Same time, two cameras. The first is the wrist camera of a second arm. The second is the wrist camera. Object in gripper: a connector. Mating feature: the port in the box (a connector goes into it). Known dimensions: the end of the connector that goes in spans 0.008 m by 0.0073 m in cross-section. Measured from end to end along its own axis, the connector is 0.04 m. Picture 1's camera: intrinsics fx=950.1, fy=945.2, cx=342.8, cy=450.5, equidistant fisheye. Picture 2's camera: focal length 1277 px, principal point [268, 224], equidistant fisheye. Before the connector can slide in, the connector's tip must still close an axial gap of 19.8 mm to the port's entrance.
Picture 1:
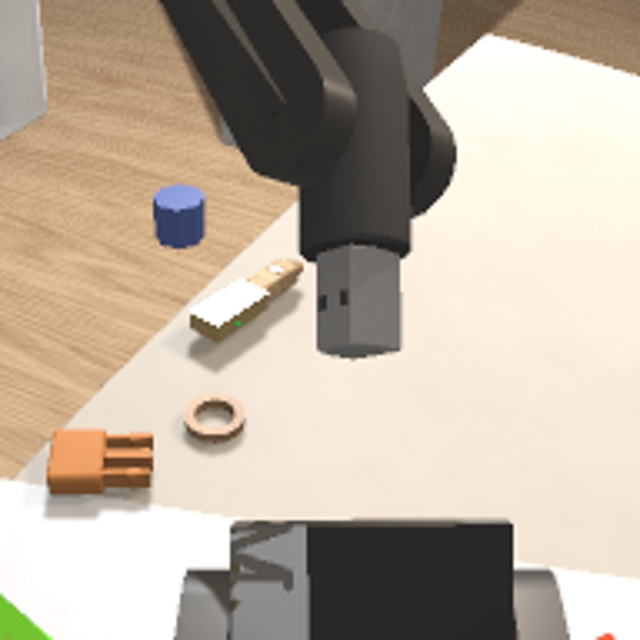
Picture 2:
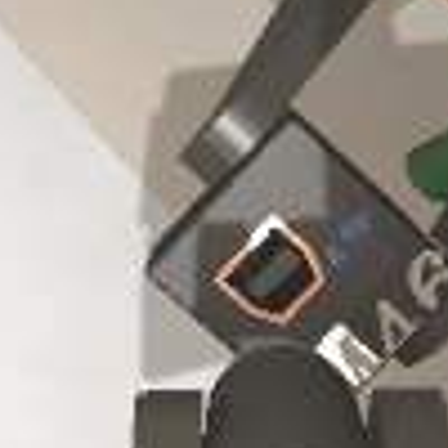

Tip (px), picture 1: [355, 352]
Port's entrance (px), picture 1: [390, 519]
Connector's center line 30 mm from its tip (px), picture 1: [353, 118]
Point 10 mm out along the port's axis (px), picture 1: [389, 430]
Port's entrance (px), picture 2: [273, 275]
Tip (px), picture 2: [276, 377]
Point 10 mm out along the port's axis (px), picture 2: [277, 296]
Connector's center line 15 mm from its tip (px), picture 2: [283, 430]
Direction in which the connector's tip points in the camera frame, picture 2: [-0.03, -0.18, 0.98]
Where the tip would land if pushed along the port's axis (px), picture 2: [270, 324]
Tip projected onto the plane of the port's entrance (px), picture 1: [357, 520]

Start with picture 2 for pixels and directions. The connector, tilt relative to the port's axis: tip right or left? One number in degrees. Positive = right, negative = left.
0.0

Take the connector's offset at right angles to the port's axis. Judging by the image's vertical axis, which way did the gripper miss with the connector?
Down

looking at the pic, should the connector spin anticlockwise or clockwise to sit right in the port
clockwise

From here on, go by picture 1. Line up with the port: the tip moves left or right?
Right

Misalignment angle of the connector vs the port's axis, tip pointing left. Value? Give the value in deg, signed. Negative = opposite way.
0.0

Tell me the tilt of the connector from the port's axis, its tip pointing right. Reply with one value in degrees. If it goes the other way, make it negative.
0.0
